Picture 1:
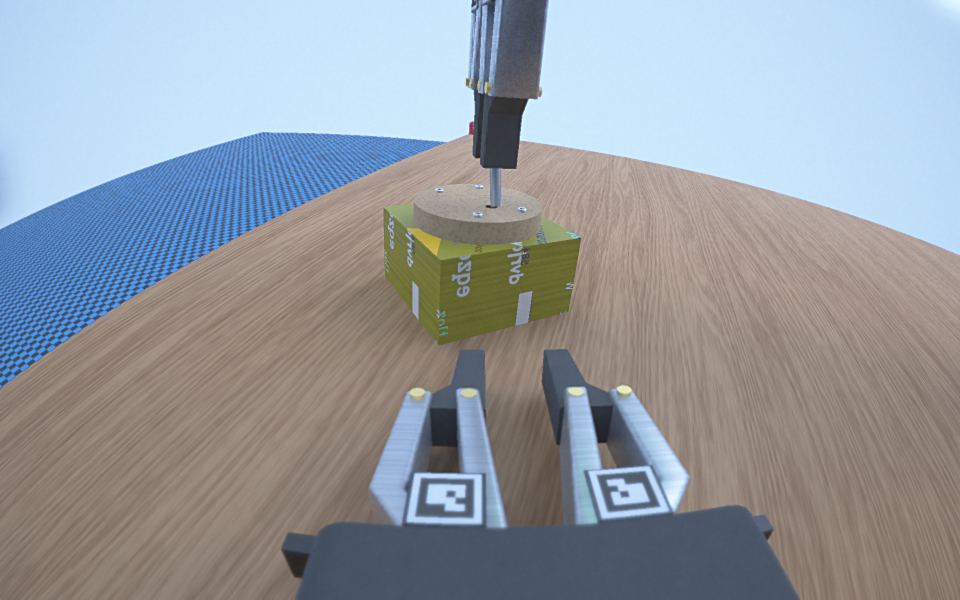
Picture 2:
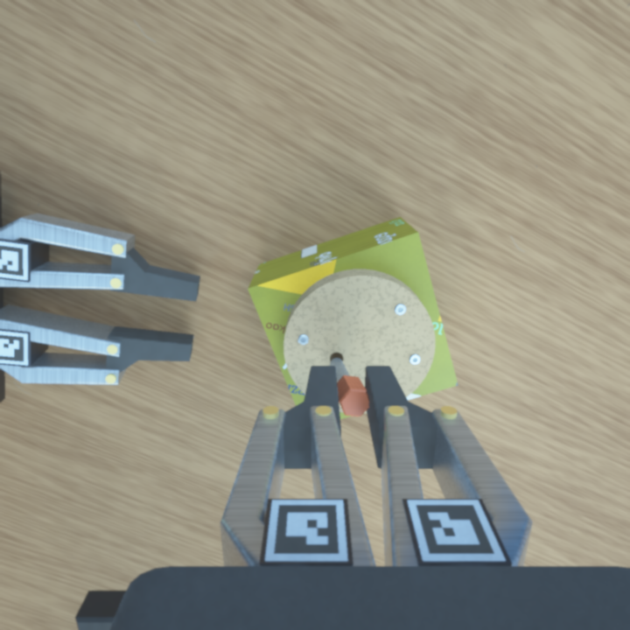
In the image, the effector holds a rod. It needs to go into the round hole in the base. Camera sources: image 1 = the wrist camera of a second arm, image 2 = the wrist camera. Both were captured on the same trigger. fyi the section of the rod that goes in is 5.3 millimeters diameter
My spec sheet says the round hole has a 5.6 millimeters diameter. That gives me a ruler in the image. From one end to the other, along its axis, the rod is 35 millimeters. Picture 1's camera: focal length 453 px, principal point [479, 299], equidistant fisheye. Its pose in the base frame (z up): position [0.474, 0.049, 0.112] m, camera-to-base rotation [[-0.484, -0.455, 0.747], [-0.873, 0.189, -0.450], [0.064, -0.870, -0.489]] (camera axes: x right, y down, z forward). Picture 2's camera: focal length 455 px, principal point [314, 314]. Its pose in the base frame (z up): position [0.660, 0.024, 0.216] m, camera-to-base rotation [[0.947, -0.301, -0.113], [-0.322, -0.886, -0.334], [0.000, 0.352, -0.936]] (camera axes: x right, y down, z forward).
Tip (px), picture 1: [496, 205]
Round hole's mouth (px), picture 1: [491, 206]
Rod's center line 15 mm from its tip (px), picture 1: [495, 173]
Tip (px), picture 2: [336, 364]
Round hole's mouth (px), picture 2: [336, 358]
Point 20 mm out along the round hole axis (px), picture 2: [339, 382]
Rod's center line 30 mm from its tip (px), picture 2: [352, 397]
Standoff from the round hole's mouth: 1 mm
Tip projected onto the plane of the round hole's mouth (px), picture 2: [336, 363]
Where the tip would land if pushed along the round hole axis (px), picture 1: [496, 206]
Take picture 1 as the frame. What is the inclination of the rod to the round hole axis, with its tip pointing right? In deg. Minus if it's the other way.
+6
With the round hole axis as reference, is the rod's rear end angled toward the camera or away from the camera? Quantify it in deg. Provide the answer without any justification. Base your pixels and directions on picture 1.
Away, 7°
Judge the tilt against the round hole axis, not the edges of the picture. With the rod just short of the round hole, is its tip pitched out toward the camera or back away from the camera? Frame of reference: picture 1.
Out toward the camera
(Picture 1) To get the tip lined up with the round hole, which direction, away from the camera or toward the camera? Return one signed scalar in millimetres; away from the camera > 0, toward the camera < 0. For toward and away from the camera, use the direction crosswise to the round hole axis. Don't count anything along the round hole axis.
0
